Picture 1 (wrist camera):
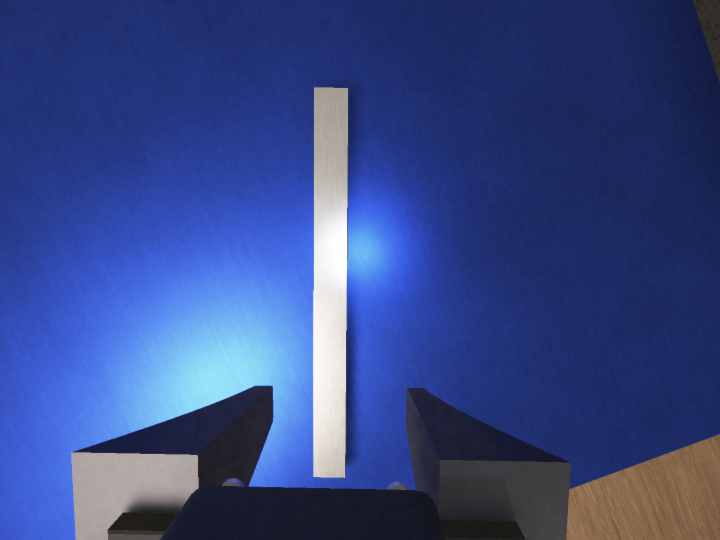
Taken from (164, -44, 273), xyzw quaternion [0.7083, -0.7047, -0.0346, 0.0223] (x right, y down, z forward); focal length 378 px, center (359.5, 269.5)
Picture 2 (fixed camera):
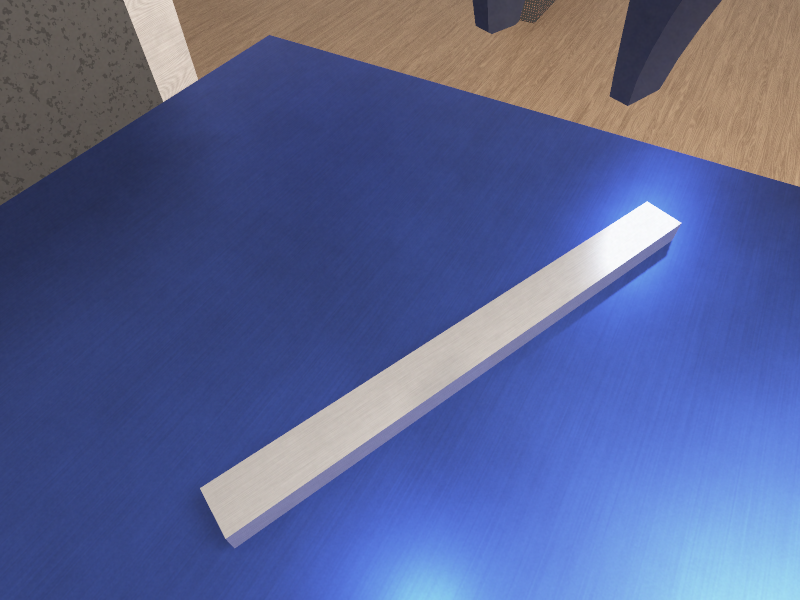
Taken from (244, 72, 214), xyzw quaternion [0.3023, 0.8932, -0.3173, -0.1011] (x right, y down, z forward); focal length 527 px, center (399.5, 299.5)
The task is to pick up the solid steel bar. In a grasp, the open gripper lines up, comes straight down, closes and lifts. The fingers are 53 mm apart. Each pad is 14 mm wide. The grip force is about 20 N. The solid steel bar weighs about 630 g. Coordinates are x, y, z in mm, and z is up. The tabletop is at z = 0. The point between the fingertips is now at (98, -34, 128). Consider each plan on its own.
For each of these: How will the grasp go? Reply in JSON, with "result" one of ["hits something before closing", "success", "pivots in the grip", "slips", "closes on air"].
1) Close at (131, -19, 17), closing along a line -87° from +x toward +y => {"result": "closes on air"}
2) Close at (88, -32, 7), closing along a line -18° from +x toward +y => {"result": "hits something before closing"}
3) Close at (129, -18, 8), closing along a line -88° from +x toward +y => {"result": "success"}
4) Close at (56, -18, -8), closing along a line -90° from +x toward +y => {"result": "hits something before closing"}
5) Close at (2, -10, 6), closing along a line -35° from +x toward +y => {"result": "hits something before closing"}
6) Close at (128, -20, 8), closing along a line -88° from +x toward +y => {"result": "success"}
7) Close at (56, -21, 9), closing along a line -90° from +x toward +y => {"result": "pivots in the grip"}
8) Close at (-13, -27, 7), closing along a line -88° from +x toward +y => {"result": "pivots in the grip"}
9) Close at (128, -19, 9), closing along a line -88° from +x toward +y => {"result": "success"}
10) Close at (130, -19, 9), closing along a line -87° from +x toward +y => {"result": "success"}
